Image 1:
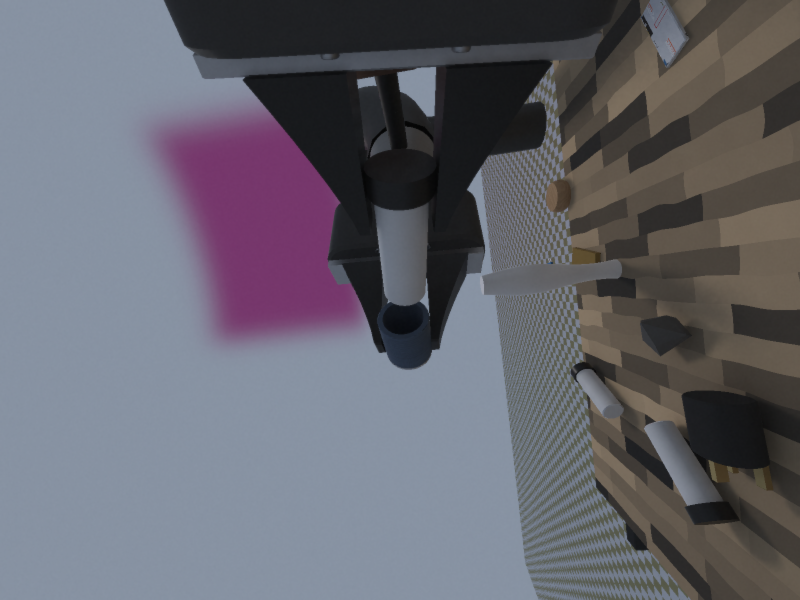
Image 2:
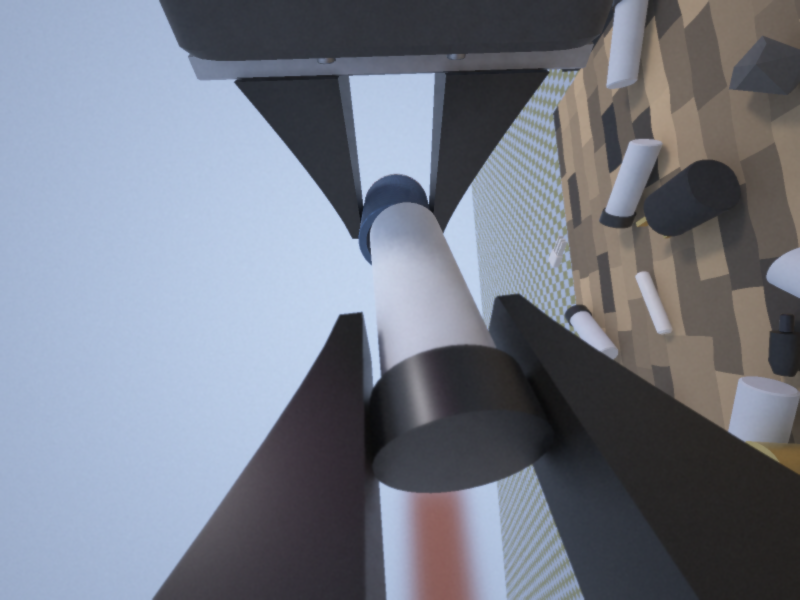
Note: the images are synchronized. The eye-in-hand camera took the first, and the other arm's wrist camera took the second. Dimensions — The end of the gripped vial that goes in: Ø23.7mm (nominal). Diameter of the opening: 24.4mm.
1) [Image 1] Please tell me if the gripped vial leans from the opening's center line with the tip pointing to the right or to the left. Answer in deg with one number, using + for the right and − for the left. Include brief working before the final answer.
Tip at (404, 290)
50 mm back along its center line: (401, 216)
If it were straight, that would be at (392, 216)
The difference has a component of 9.6 px to the right
At about 2.22 px/mm, that's 9.6 / 2.22 = 4.3 mm
Its tail end leans asin(4.3 / 50) = 5° that way, so its tip points to the left
=> -5

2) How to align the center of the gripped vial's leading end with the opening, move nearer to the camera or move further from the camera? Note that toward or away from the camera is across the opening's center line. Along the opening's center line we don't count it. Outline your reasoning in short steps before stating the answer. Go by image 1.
Image 1: tip at (404, 290), opening at (403, 317)
Image 2: tip at (404, 235), opening at (397, 242)
Let g be the gap along the axis, d the offset away from image 1's camera, and s the offset to the right in image 1
s ≈ 3.8 mm
In image 1 it looks 14.6 mm out along the axis: 0.62 g + 0.78 d - 0.01 s = 14.6
In image 2 it looks -2.4 mm out along the axis: 0.48 g - 0.87 d - 0.12 s = -2.4
Solving: g = 12.3 mm, d = 9.0 mm
=> nearer

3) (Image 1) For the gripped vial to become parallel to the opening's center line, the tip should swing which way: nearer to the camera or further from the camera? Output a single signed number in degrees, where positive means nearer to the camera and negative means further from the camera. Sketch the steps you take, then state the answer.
If it were straight, the gripped vial would be seen about 43° from end-on
It's seen about 42° from end-on
Its tail end leans 43 - 42 = 1° nearer to the camera, so its tip points further from the camera
=> +1
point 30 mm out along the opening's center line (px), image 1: (395, 281)
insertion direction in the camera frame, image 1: [0.13, 0.65, 0.75]
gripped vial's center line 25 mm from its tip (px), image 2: (415, 277)
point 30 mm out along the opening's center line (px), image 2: (399, 289)
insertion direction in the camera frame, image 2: [-0.02, -0.64, 0.77]
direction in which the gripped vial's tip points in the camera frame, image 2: [-0.11, -0.64, 0.76]
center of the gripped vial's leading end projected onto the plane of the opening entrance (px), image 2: (403, 219)
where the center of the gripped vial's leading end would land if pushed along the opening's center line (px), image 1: (407, 304)

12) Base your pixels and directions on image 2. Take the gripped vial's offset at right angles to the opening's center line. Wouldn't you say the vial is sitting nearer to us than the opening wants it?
Yes

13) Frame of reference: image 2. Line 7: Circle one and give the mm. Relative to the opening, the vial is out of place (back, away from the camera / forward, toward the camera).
Forward, toward the camera, 9.4 mm
